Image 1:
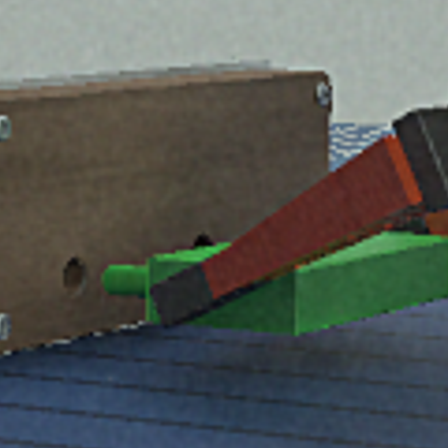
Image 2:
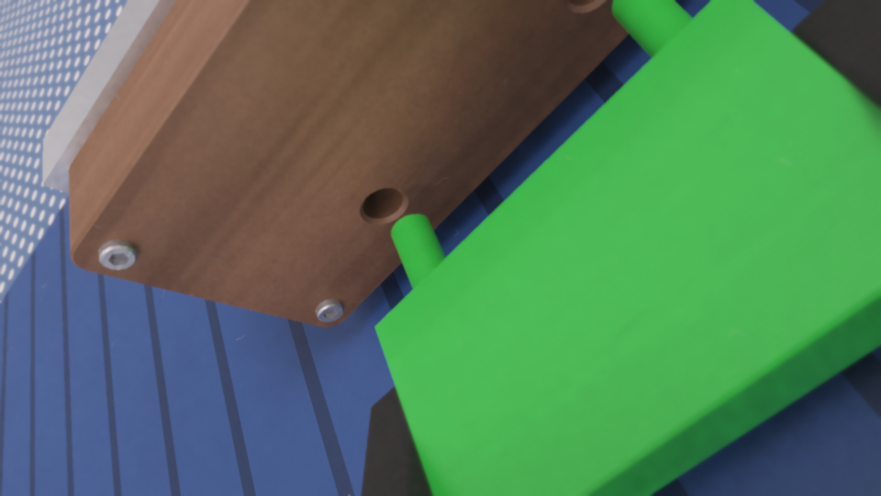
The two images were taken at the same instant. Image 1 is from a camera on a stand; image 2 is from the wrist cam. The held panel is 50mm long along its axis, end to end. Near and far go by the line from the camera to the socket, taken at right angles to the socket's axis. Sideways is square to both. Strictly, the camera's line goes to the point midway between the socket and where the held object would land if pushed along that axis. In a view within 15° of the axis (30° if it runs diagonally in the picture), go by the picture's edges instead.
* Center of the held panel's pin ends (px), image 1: (175, 267)
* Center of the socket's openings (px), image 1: (141, 264)
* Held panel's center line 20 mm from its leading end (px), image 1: (255, 273)
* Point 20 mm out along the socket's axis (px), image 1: (220, 270)
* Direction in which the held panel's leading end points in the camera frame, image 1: [-0.87, -0.02, 0.49]
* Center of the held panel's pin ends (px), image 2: (510, 122)
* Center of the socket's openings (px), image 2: (478, 105)
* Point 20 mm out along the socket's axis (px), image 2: (534, 197)
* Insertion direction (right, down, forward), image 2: [-0.33, -0.72, 0.61]
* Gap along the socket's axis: 6.8 mm
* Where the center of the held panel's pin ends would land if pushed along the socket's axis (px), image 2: (492, 93)
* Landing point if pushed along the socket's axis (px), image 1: (148, 264)

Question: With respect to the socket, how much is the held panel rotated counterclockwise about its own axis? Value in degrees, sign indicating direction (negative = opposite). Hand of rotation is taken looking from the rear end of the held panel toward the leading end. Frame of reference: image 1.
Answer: 0

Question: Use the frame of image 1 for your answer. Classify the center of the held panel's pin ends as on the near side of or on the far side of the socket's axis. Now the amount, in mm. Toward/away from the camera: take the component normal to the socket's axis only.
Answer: 2.7 mm to the far side

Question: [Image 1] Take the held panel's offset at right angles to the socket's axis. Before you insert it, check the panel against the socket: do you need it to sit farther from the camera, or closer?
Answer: Closer

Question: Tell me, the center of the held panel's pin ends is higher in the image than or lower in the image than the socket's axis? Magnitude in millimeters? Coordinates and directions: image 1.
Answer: 0.0 mm

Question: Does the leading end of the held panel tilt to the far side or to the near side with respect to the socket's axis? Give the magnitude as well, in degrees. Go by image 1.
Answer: 0 degrees

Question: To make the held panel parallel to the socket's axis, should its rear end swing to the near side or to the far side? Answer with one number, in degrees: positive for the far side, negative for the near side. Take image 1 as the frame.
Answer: 0
